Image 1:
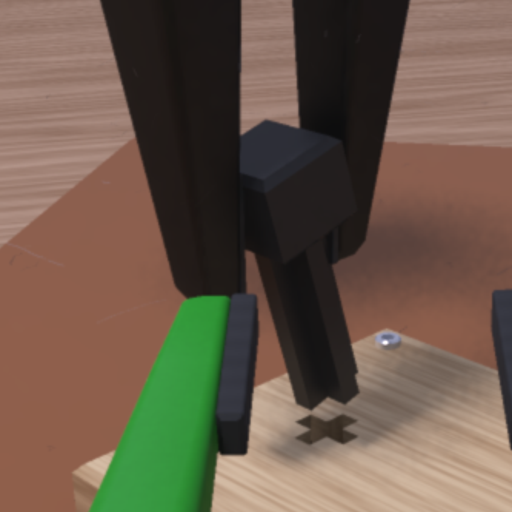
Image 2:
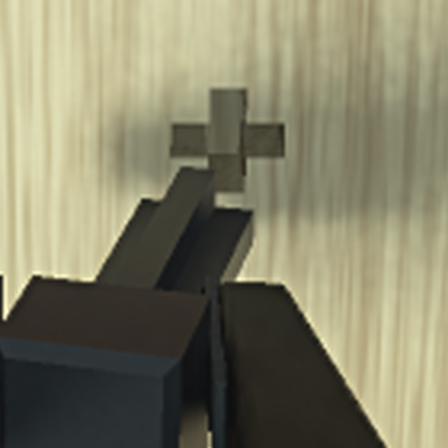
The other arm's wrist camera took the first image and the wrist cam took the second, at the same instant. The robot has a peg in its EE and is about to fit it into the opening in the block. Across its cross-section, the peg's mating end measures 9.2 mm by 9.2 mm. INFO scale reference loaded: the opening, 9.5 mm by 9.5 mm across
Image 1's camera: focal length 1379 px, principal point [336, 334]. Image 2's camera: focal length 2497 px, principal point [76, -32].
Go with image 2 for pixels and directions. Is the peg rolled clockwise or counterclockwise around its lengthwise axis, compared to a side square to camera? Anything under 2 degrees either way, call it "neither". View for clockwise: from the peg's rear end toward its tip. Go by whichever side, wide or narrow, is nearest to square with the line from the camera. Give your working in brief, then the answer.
Across its tip, its midline runs from [141, 214] to [253, 226]
Square to the camera, that would run from [146, 193] to [248, 247]
So it's rolled about 24° counterclockwise
Final answer: Counterclockwise
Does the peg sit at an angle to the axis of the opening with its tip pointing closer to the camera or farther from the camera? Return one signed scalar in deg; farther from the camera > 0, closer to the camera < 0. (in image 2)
2
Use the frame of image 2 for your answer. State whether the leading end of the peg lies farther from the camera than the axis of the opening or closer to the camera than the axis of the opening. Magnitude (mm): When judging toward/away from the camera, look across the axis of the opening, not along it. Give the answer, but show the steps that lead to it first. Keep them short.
Image 2: tip at [197, 220], opening at [227, 140]
Image 1: tip at [327, 388], opening at [326, 429]
Let g be the gap along the axis, d the offset away from image 2's camera, and s the offset to the right in image 2
s ≈ -3.2 mm
In image 2 it looks 6.0 mm out along the axis: 0.4 g + 0.92 d + 0.02 s = 6.0
In image 1 it looks 5.4 mm out along the axis: 0.88 g - 0.3 d + 0.37 s = 5.4
Solving: g = 8.5 mm, d = 2.9 mm
Final answer: Farther, 2.9 mm
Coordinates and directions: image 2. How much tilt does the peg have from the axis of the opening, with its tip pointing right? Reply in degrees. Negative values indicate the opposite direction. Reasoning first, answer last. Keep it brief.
Tip at [197, 220]
30 mm back along its center line: [106, 395]
If it were straight, that would be at [217, 403]
The difference has a component of 109.8 px left
At about 14.42 px/mm, that's 109.8 / 14.42 = 7.6 mm
Its rear end leans asin(7.6 / 30) = 15° that way, so its tip points right
Final answer: 15
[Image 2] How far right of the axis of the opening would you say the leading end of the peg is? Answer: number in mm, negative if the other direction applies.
-3.2
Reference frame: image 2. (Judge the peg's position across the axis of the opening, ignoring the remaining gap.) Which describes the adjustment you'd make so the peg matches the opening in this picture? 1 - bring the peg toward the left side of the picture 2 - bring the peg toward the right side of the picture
2
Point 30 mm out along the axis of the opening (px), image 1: [321, 224]
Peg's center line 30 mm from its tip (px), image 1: [276, 194]
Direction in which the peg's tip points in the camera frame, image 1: [0.20, 0.80, 0.57]
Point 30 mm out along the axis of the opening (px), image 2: [251, 304]
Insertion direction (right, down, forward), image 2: [0.00, -0.33, 0.95]
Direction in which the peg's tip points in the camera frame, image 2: [0.26, -0.31, 0.91]
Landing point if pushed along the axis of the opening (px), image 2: [192, 177]
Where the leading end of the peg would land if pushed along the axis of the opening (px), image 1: [329, 444]
